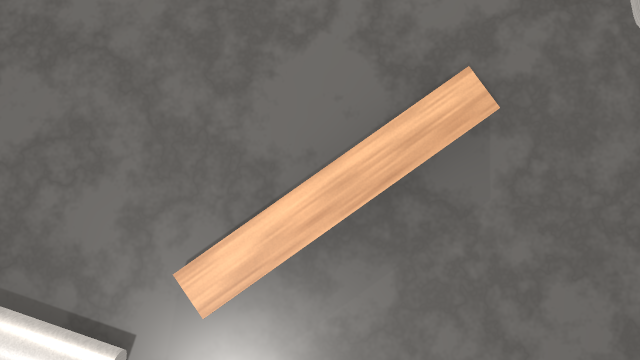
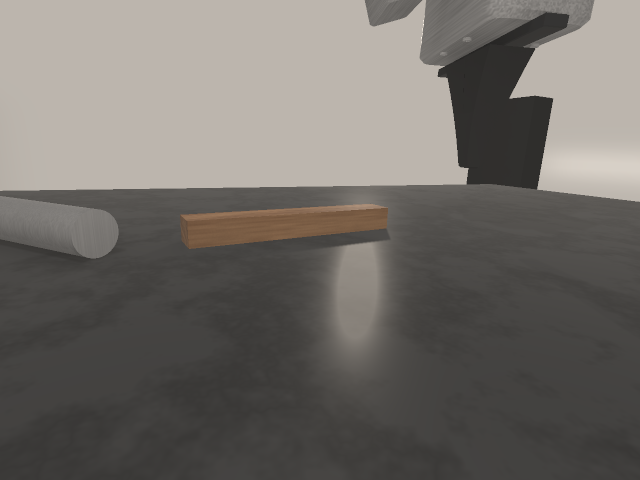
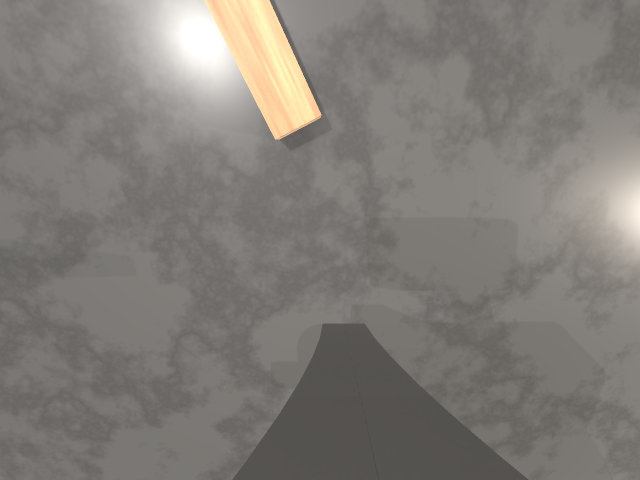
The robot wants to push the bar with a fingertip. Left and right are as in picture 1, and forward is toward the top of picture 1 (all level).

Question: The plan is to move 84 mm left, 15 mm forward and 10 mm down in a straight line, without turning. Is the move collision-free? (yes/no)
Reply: yes
